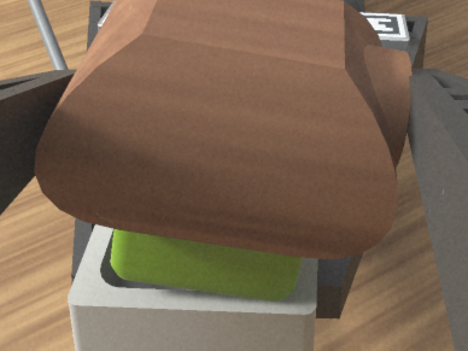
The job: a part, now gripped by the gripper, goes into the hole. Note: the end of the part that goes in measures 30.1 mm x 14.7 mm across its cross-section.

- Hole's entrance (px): (203, 246)
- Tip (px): (207, 254)
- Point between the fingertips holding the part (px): (244, 93)
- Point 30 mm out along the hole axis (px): (199, 108)
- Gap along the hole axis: 2.4 mm
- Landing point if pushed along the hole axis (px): (207, 264)

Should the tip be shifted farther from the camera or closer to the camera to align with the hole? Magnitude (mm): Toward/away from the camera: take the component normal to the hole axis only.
4.0 mm farther

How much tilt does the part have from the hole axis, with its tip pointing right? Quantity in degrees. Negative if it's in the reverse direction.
-9

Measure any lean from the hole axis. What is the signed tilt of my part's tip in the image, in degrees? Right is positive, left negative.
-9°
